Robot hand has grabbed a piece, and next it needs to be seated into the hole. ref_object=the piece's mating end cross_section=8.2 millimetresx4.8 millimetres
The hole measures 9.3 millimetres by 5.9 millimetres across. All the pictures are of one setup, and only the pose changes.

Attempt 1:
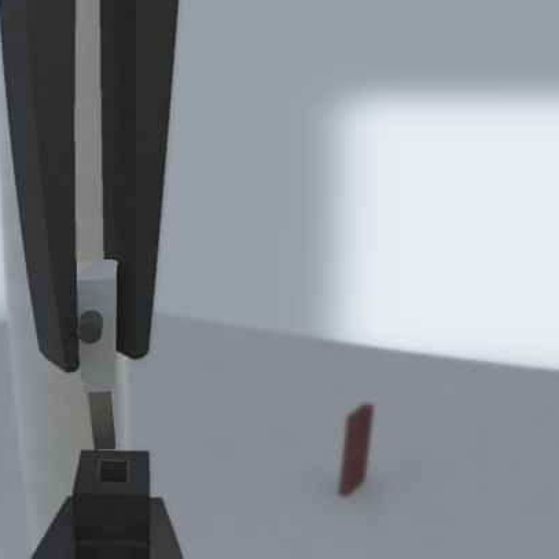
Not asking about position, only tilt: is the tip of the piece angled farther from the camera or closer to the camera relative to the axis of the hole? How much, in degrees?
farther, 5°

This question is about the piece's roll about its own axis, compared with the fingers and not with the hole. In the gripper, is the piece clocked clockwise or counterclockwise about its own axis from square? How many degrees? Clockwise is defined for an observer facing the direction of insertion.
clockwise, 31°

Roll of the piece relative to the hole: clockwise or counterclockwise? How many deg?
counterclockwise, 1°

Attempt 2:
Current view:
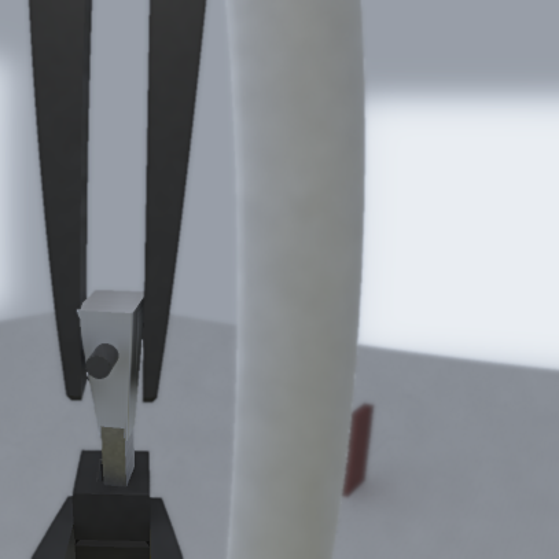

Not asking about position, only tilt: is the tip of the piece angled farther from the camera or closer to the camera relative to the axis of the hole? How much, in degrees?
farther, 3°

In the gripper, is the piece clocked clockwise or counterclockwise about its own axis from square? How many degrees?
clockwise, 11°

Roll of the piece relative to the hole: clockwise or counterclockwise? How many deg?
clockwise, 11°

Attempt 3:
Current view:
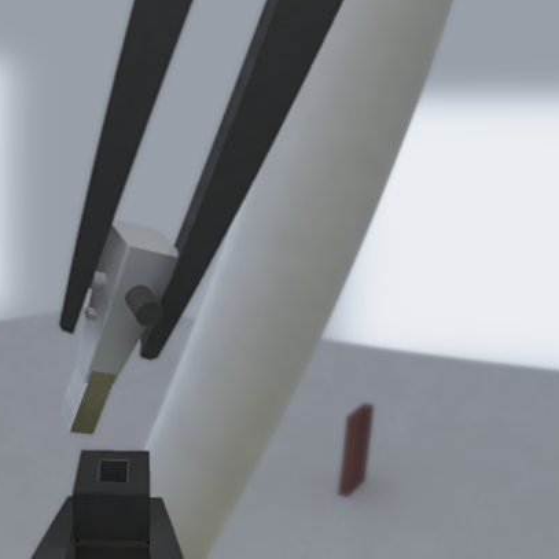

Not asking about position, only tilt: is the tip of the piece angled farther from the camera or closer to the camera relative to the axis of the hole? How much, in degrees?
farther, 9°

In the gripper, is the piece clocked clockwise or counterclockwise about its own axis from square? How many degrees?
counterclockwise, 20°

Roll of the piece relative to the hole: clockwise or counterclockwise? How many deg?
counterclockwise, 20°

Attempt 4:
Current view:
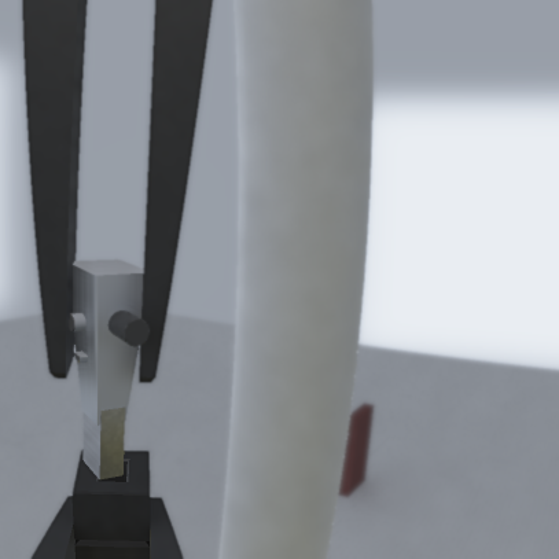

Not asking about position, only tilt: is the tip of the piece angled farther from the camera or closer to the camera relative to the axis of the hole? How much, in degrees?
closer, 1°

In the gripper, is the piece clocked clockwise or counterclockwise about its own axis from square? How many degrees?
counterclockwise, 27°

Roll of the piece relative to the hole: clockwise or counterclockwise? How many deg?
counterclockwise, 27°

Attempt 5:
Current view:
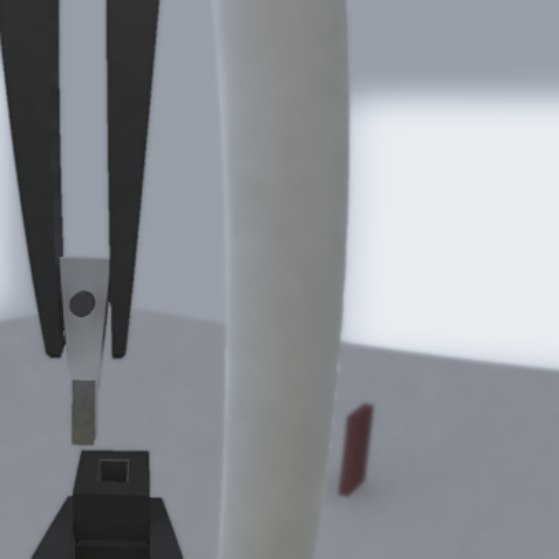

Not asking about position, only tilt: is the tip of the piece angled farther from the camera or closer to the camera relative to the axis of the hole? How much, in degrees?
closer, 8°

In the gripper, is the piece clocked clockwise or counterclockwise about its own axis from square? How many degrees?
0°

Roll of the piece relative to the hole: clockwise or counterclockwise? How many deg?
0°

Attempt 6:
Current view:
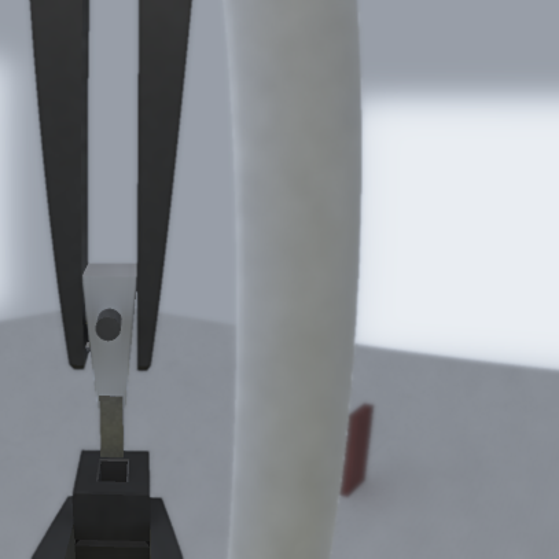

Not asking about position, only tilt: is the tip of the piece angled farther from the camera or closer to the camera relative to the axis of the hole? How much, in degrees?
0°

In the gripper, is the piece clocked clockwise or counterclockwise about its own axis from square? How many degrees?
0°

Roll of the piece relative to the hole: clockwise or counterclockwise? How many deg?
0°
